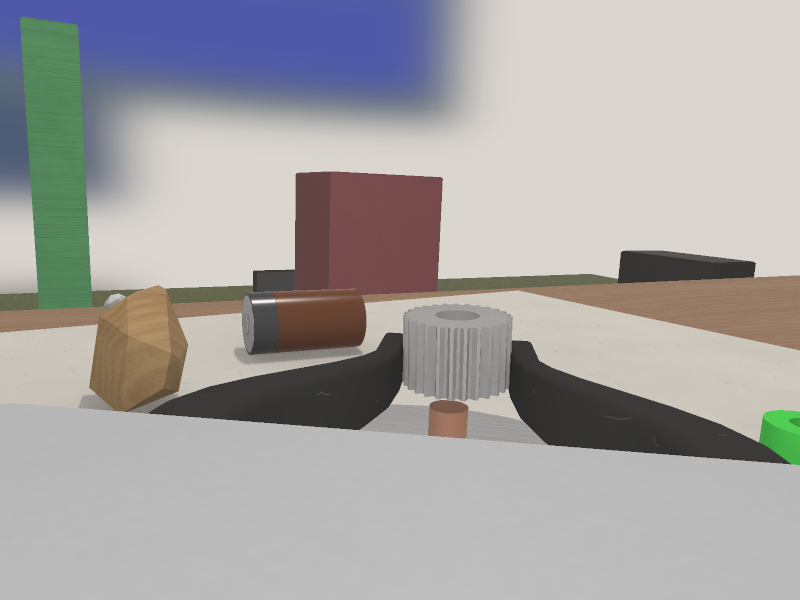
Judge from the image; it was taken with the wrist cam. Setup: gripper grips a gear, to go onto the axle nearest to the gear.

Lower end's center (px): (455, 381)
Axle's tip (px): (448, 406)
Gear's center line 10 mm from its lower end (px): (456, 339)
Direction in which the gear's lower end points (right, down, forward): [-0.01, 0.98, 0.21]
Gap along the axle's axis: 7.7 mm
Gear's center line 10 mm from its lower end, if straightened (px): (458, 338)
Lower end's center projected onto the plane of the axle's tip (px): (453, 413)
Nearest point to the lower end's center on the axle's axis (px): (450, 375)
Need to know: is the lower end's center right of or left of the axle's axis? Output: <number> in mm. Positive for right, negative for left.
1.3
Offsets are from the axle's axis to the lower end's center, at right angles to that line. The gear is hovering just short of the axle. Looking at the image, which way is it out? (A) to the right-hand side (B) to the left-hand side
A
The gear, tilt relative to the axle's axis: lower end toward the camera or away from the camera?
Away
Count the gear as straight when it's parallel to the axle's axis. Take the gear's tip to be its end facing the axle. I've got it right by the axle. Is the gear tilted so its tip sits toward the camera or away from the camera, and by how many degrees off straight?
Tip away from the camera, 2°
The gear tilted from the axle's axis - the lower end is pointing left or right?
Right
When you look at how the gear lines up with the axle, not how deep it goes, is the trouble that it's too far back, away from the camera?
No
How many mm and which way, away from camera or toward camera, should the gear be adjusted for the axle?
4.4 mm away from the camera.
